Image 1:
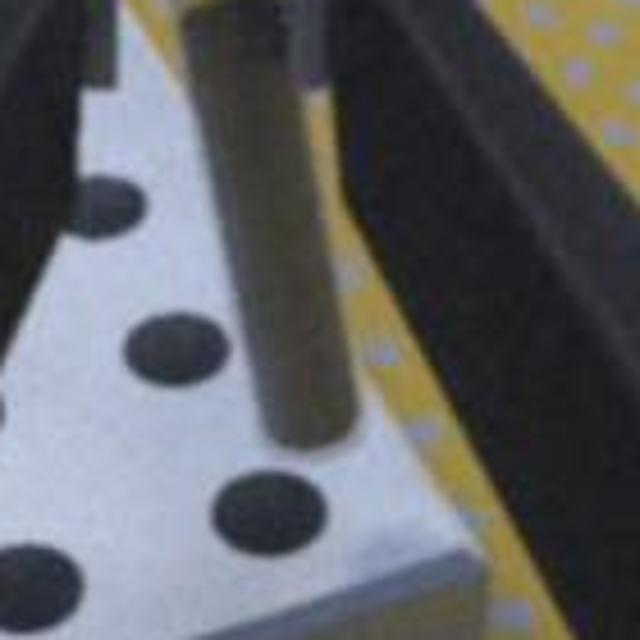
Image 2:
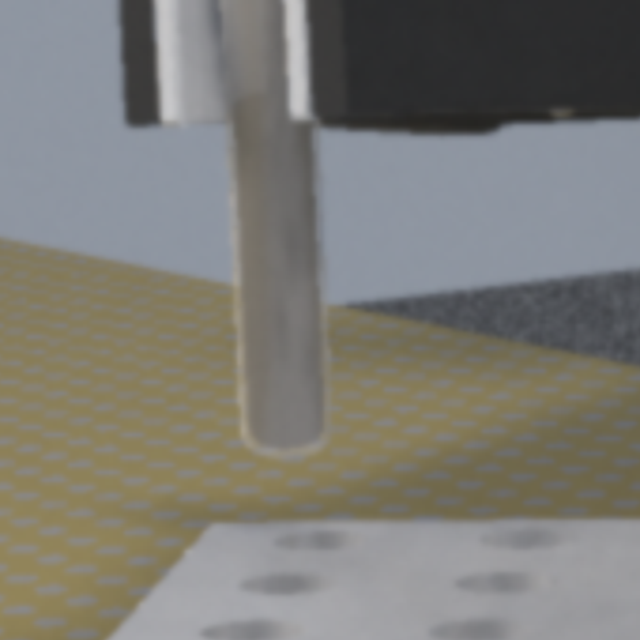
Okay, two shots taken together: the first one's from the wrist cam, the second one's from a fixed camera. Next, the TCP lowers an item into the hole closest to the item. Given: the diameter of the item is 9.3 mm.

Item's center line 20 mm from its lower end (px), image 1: [271, 219]
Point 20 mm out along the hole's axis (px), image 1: [264, 345]
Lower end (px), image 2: [286, 440]
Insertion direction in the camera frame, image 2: [0.05, 1.00, 0.02]
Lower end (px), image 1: [314, 434]

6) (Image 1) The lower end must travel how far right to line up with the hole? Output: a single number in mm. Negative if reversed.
-4

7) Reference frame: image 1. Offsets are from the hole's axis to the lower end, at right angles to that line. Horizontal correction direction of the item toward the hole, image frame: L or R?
L

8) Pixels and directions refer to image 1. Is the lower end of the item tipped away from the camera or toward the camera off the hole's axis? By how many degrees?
13.8 degrees toward

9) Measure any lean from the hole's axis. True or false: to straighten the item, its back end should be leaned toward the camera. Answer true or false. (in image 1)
true
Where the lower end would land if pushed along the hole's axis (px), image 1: [315, 515]

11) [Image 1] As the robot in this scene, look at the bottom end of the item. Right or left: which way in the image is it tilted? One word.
right

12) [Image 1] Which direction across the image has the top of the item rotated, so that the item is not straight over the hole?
Left
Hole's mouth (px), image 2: [321, 540]
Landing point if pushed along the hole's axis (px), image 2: [291, 537]
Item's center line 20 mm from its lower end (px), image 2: [279, 262]
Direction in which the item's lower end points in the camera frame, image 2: [0.06, 0.95, 0.30]

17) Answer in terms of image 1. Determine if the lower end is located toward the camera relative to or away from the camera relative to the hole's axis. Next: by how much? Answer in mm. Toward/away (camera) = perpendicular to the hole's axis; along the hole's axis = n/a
0 mm
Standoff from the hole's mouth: 10 mm
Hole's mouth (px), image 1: [269, 512]
